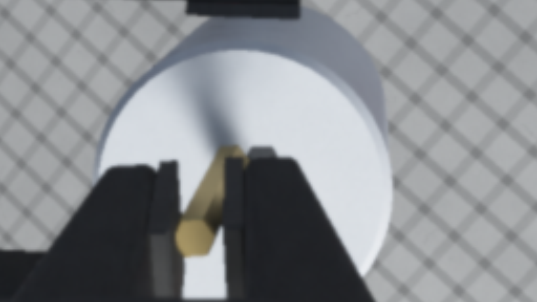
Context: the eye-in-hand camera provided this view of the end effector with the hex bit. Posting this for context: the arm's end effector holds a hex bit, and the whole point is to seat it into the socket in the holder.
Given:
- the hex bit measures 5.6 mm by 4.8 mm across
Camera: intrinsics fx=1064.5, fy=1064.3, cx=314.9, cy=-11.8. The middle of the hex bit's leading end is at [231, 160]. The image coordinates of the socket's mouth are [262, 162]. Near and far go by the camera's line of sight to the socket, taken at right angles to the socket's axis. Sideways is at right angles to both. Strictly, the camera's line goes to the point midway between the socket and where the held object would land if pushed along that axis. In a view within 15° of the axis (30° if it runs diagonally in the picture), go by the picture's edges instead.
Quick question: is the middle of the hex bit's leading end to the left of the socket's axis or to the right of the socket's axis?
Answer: Left

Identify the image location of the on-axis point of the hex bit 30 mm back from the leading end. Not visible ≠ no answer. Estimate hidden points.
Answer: [198, 227]

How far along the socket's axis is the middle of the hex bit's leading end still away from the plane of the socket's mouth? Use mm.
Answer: 0.1 mm

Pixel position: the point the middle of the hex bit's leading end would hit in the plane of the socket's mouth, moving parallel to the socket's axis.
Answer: [231, 160]
